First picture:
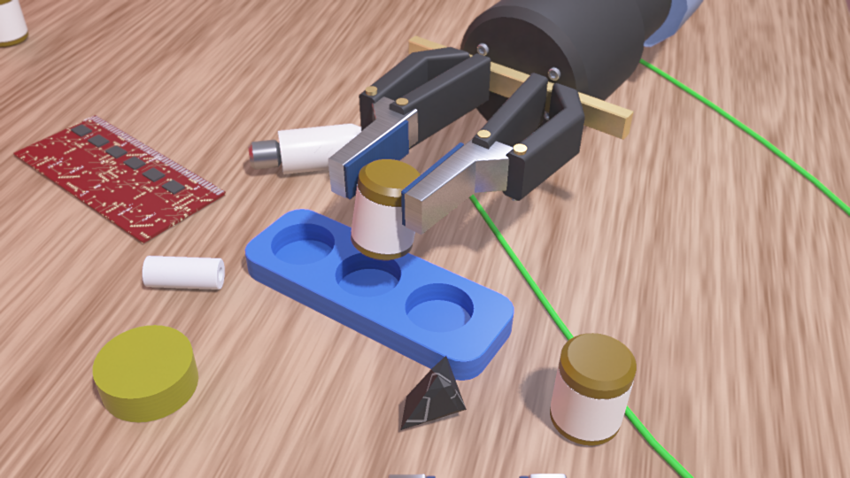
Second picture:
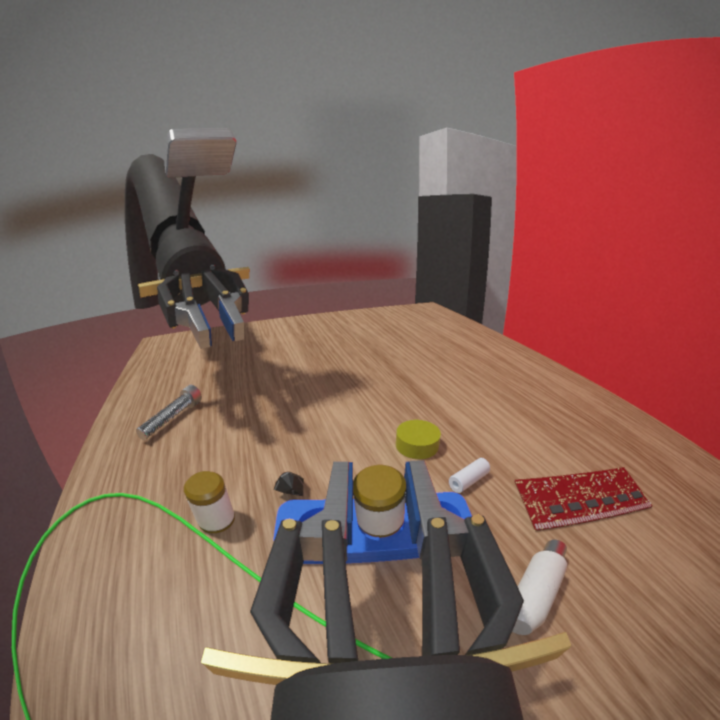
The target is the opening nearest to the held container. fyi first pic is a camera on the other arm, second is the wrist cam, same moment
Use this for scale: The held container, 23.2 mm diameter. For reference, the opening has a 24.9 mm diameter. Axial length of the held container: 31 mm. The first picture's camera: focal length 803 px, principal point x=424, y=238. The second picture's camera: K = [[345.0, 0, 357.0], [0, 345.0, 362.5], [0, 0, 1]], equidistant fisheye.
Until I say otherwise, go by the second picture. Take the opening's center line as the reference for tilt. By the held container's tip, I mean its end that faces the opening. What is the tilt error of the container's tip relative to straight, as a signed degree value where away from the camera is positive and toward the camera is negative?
+9°

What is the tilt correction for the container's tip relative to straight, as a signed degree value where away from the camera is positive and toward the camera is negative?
-9°

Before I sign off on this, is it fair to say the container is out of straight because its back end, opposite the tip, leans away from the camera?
No

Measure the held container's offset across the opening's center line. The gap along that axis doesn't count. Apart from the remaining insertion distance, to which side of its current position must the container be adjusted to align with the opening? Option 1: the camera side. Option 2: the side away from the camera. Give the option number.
2

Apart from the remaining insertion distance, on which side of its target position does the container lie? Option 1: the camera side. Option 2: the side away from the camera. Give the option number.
1

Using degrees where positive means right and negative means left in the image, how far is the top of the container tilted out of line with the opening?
-3°

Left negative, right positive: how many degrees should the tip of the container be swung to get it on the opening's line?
-3°

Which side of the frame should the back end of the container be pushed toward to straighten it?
Right
